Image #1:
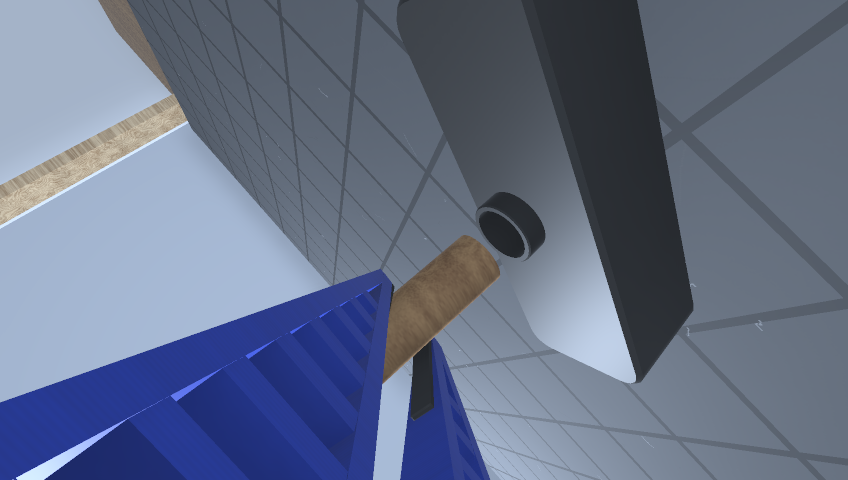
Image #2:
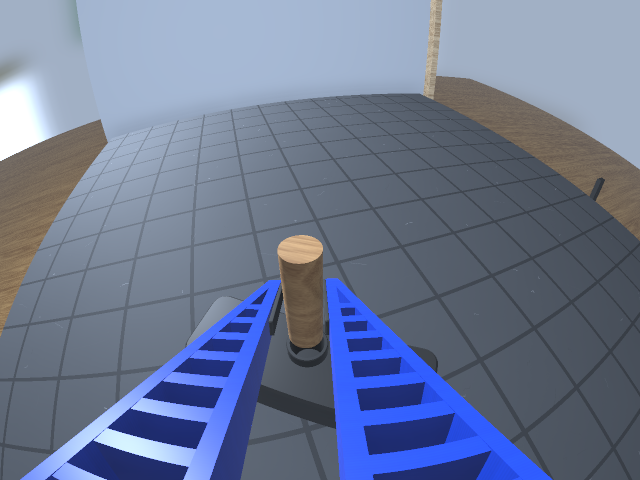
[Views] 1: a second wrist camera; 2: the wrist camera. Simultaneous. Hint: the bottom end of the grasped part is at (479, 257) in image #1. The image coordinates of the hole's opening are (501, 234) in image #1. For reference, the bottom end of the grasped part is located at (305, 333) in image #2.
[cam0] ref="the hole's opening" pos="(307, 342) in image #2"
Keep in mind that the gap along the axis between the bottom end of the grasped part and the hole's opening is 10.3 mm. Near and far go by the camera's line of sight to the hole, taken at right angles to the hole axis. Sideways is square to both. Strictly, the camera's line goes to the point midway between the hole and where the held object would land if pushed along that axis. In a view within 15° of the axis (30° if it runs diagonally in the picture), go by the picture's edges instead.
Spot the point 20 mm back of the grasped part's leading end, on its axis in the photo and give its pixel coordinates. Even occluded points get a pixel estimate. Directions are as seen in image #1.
(424, 305)

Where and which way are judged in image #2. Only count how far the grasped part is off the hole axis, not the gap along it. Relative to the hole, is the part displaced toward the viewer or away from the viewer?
Toward the viewer

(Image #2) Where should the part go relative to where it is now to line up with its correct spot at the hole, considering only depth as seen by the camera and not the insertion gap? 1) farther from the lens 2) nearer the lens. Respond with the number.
1

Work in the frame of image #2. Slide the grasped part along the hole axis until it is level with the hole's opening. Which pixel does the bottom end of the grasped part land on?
(307, 345)

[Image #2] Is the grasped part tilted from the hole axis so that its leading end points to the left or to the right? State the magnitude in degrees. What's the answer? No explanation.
1° left

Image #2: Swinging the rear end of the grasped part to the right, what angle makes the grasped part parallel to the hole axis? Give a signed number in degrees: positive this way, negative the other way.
-1

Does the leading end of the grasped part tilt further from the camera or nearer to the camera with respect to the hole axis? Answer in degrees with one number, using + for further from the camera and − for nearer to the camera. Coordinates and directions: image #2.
-4

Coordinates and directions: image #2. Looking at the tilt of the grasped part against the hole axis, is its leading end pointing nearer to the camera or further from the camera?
Nearer

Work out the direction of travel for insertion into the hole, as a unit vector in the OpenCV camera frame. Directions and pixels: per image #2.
[0.02, 0.76, 0.65]

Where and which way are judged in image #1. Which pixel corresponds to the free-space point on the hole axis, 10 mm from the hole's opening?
(477, 256)

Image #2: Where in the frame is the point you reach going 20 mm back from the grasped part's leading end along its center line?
(303, 304)

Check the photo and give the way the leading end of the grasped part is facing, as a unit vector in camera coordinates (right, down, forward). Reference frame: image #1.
[0.74, -0.60, 0.30]

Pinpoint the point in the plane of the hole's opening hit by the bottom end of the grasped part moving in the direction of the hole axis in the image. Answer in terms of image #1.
(503, 234)

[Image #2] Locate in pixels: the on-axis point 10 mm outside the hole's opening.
(306, 331)
